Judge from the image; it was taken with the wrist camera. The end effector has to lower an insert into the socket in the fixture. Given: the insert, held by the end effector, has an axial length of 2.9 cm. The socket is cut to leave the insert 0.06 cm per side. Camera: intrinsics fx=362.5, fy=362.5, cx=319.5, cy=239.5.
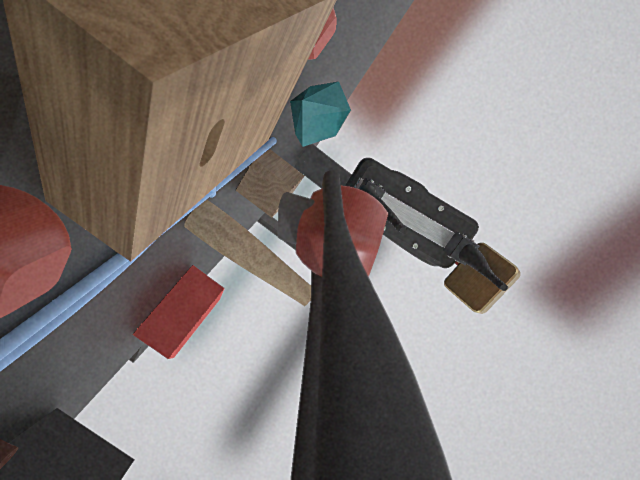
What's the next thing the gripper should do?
Swing the insert's tail end 20° toward the bottom of the picture and 11° to the far side, pivoting on its tip. Move the insert 4.4 mm toward the top of the picture and 3.4 mm to the far side. Then push it straight in.
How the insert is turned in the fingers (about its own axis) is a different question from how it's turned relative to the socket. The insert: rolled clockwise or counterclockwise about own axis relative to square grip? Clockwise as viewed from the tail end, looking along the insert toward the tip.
Counterclockwise
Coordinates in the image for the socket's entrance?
(211, 144)
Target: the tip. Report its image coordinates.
(281, 216)
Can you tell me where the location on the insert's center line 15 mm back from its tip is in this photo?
(330, 230)
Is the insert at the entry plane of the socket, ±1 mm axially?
No
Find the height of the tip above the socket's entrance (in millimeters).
29.2 mm
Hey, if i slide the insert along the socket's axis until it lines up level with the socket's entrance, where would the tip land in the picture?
(199, 153)
